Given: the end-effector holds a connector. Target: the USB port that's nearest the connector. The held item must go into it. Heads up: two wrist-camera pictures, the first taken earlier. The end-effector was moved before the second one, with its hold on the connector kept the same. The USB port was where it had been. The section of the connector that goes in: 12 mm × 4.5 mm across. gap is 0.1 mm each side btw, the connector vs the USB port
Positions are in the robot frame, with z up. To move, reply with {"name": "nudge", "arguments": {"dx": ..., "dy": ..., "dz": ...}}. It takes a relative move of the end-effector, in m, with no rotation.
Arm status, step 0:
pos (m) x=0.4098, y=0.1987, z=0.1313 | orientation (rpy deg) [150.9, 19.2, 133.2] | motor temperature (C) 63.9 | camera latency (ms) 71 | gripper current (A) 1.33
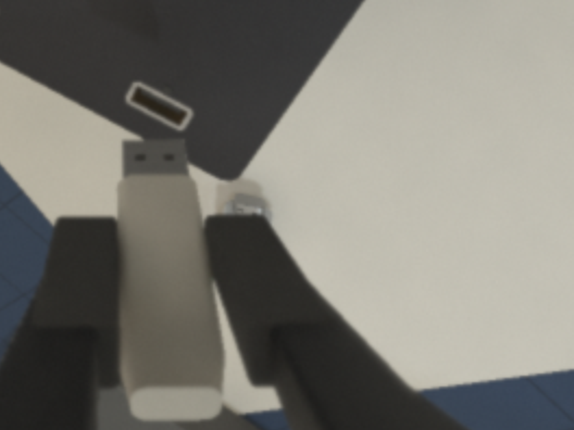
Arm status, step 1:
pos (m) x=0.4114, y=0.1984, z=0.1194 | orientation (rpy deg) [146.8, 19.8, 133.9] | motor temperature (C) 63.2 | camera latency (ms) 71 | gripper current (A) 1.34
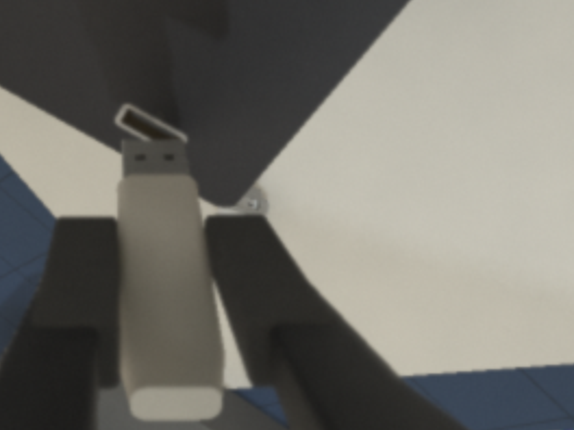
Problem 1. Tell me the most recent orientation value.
[146.8, 19.8, 133.9]
